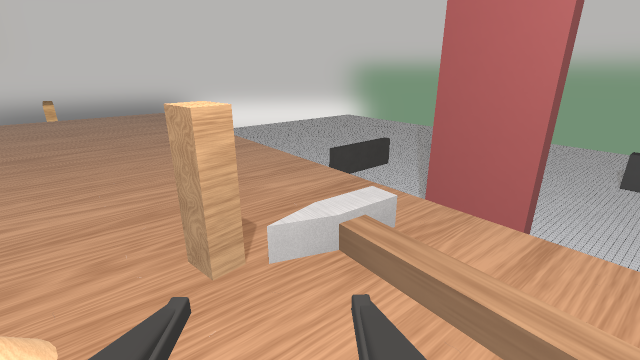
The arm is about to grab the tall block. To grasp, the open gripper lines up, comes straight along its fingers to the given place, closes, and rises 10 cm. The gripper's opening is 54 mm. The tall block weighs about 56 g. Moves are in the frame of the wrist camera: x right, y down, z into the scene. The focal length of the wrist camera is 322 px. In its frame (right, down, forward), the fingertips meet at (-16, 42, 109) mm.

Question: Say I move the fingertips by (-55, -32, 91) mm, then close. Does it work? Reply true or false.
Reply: false

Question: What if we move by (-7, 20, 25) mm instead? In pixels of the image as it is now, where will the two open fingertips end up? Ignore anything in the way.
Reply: (198, 330) and (329, 327)

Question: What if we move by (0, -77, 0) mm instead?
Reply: (190, 74) and (351, 73)

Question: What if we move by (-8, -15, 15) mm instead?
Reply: (185, 251) and (326, 249)

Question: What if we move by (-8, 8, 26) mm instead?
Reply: (195, 299) and (325, 297)
